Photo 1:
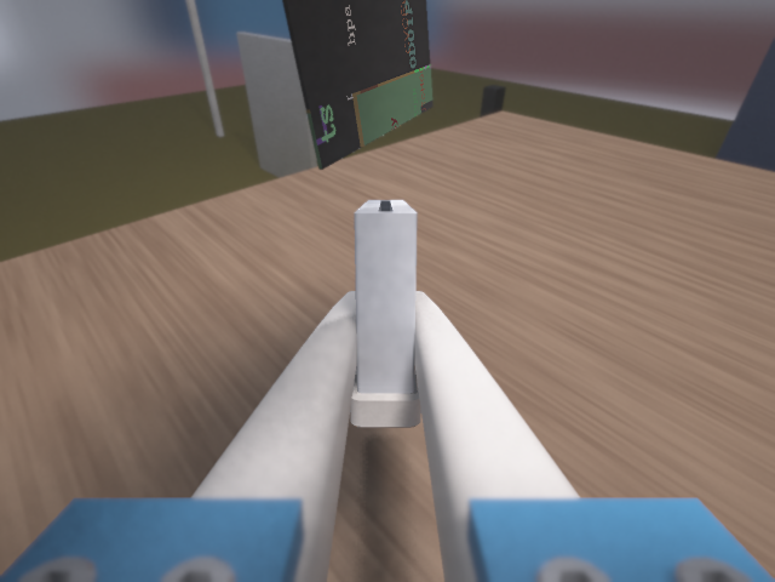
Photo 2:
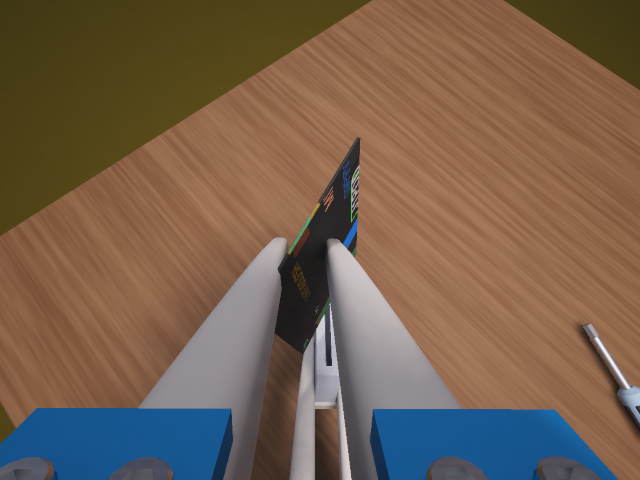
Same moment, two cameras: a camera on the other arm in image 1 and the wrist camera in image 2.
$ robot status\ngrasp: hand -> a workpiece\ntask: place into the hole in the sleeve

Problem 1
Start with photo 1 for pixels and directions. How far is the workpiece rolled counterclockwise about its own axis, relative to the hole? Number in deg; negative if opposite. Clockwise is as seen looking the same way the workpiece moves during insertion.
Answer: -30
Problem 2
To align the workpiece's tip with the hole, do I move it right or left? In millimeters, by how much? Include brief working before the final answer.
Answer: Leading end at (387, 132), hole at (385, 204)
Gap along the axis ≈ 17.0 mm
Pushed straight in, it lands at (387, 205)
Its miss has a component of 1.4 px right
Scale that way ≈ 3.98 px/mm
Offset = 1.4 / 3.98 = 0.4 mm
Answer: left, 0.4 mm
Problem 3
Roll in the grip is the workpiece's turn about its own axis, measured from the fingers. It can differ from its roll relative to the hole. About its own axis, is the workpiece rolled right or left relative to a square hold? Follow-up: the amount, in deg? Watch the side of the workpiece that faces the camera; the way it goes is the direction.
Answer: left, 28 deg
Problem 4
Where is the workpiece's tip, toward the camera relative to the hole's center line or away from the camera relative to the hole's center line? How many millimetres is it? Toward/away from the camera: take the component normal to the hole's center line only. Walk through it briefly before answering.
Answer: Photo 1: leading end at (387, 132), hole at (385, 204)
Photo 2: leading end at (330, 300), hole at (327, 312)
Let g be the gap along the axis, d the offset away from photo 1's camera, and s the offset to the right in photo 1
s ≈ 0.4 mm
In photo 1 it looks 16.8 mm out along the axis: 1.0 g + 0.05 d = 16.8
In photo 2 it looks 5.4 mm out along the axis: 0.52 g + 0.85 d + 0.11 s = 5.4
Solving: g = 17.0 mm, d = -4.1 mm
Answer: toward, 4.1 mm
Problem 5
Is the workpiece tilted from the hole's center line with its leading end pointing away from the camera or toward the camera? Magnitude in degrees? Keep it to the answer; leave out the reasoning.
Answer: away, 19 deg
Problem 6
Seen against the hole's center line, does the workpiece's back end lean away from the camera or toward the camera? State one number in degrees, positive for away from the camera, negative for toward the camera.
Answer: -19
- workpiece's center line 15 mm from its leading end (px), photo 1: (378, 61)
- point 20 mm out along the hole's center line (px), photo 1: (385, 121)
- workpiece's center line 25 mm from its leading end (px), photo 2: (326, 286)
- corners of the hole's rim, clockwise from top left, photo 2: (323, 269), (328, 269), (332, 366), (325, 366)
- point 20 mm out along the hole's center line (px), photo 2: (329, 290)
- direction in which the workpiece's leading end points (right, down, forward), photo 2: [0.09, 0.42, 0.90]
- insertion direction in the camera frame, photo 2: [-0.04, 0.69, 0.72]
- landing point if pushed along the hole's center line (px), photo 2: (328, 319)
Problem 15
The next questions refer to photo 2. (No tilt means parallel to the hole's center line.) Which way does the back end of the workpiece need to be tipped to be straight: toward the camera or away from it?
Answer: The back end needs to be tipped away from the camera.
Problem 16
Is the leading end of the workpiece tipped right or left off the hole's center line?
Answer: right
